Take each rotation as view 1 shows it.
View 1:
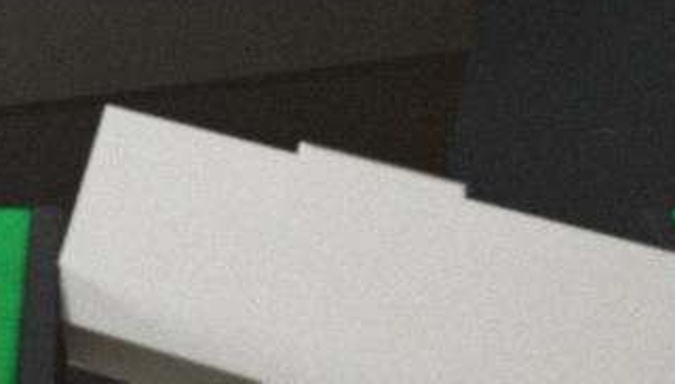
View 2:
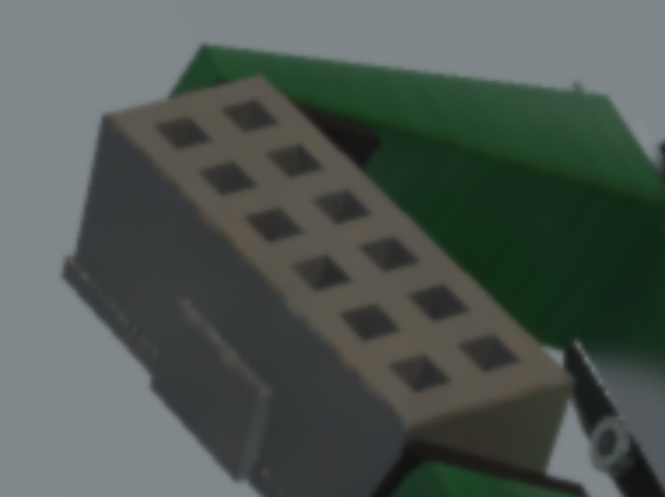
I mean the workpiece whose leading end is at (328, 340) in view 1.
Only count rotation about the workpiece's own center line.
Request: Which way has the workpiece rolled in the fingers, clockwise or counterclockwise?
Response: Clockwise
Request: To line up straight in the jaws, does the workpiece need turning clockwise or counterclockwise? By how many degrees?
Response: Counterclockwise, 16°
